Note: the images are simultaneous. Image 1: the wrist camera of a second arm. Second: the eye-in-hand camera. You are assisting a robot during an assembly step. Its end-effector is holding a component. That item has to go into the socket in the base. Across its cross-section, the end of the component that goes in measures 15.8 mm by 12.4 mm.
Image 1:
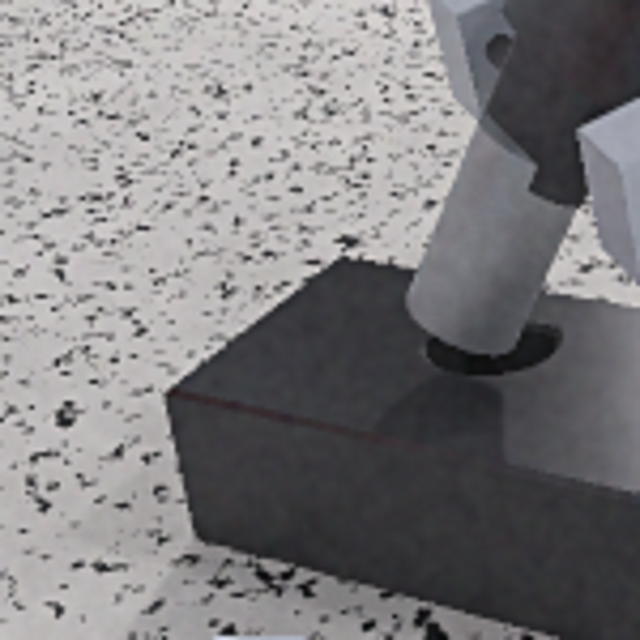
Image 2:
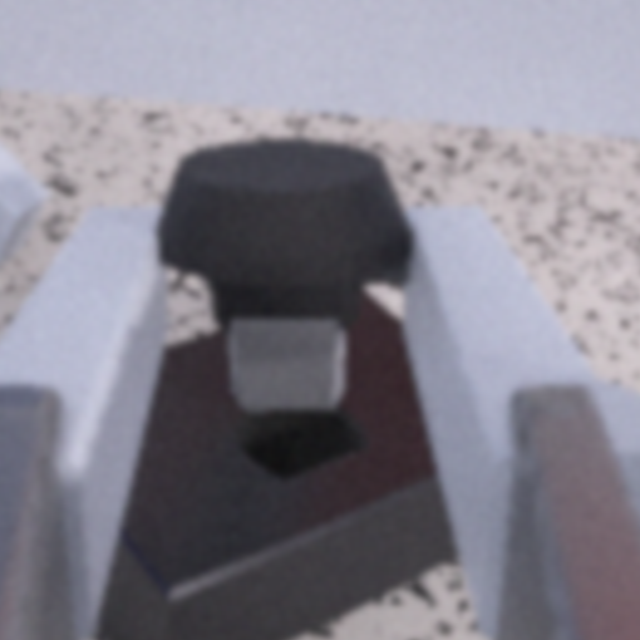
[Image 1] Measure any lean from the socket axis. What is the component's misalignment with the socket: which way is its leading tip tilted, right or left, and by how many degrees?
Left, 25.7 degrees
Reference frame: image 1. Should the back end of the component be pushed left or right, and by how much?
Left, 25.7°
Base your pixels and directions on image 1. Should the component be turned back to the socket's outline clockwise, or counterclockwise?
counterclockwise
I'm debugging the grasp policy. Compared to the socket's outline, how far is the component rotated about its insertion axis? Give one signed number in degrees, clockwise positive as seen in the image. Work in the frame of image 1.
34.9°
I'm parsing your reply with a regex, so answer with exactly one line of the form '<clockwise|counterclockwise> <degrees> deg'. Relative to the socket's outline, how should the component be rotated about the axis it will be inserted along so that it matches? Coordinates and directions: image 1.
counterclockwise 34.9 deg
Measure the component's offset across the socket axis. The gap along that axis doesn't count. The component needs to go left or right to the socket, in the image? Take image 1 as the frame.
Right
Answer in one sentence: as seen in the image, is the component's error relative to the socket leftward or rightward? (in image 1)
Its error is leftward.
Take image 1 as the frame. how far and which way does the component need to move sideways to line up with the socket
3.7 mm right
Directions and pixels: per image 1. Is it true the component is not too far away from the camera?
Yes
